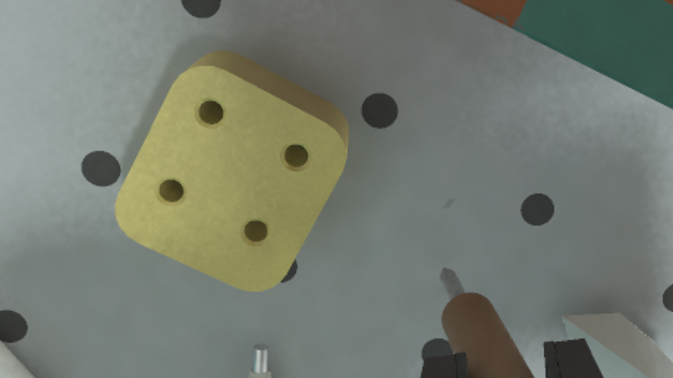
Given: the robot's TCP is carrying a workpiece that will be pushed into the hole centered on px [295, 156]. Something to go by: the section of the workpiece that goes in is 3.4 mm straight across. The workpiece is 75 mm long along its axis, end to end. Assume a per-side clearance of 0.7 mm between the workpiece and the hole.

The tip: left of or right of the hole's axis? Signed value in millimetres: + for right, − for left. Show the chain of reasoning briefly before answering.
Tip at [444, 268], hole at [295, 156]
Gap along the axis ≈ 12.4 mm
Pushed straight in, it lands at [440, 248]
Its miss has a component of 146.4 px right
Scale that way ≈ 4.81 px/mm
Offset = 146.4 / 4.81 = 30.4 mm
So: 30.4
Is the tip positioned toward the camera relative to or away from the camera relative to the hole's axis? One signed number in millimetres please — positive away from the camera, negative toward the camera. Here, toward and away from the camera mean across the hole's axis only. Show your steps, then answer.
Tip at [444, 268], hole at [295, 156]
Gap along the axis ≈ 12.4 mm
Pushed straight in, it lands at [440, 248]
Its miss has a component of 88.0 px away from the camera
Scale that way ≈ 4.55 px/mm
Offset = 88.0 / 4.55 = 19.3 mm
So: 19.3
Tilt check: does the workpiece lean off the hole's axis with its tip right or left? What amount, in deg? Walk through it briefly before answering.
Tip at [444, 268]
30 mm back along its center line: [471, 324]
If it were straight, that would be at [455, 328]
The difference has a component of 16.4 px right
At about 5.69 px/mm, that's 16.4 / 5.69 = 2.9 mm
Its rear end leans asin(2.9 / 30) = 6° that way, so its tip points left
So: 6° left
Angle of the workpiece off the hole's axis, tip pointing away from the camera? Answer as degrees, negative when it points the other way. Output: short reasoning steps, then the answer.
Tip at [444, 268]
30 mm back along its center line: [471, 324]
If it were straight, that would be at [455, 328]
The difference has a component of 3.7 px toward the camera
At about 5.24 px/mm, that's 3.7 / 5.24 = 0.7 mm
Its rear end leans asin(0.7 / 30) = 1° that way, so its tip points away from the camera
So: 1
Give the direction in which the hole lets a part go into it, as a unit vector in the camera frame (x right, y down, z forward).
[-0.16, -0.32, 0.93]
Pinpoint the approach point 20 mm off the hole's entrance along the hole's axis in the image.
[287, 182]
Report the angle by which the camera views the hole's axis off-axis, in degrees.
15
